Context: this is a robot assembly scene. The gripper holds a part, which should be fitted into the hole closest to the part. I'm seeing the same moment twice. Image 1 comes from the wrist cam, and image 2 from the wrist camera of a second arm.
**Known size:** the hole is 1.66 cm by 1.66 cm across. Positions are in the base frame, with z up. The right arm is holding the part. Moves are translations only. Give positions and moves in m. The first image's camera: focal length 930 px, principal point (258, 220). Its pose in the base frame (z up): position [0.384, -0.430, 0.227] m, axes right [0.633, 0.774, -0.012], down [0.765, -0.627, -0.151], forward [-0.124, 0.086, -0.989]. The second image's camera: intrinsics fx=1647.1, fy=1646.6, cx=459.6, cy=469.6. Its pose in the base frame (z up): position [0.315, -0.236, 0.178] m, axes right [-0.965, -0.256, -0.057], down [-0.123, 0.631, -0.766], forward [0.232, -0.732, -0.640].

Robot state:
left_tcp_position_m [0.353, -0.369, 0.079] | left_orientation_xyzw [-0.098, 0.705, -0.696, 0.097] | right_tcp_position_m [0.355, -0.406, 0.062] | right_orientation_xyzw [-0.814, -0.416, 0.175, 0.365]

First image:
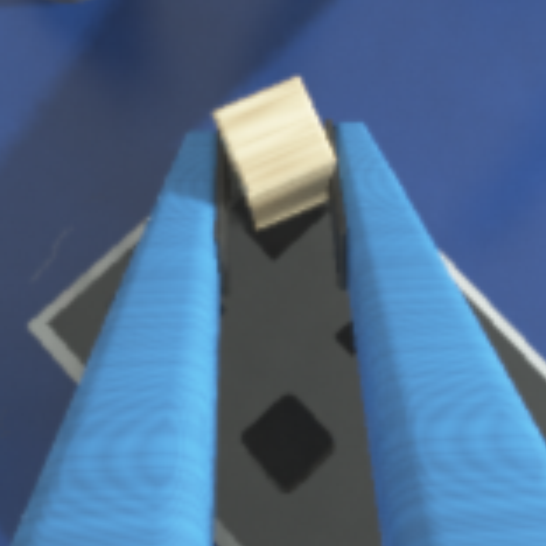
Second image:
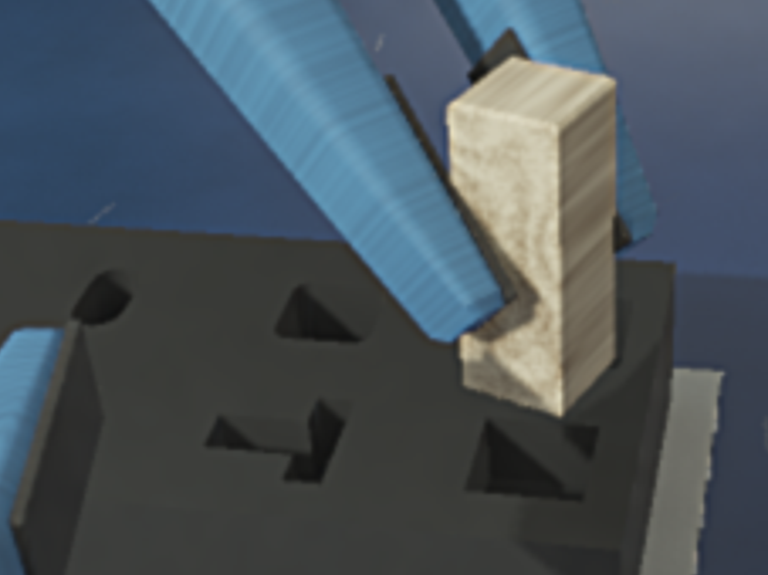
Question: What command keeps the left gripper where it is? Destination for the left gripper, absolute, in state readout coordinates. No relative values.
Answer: [0.353, -0.369, 0.079]
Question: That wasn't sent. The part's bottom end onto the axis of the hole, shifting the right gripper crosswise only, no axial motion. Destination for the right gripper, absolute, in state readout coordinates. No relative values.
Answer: [0.357, -0.408, 0.062]
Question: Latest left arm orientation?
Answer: [-0.098, 0.705, -0.696, 0.097]
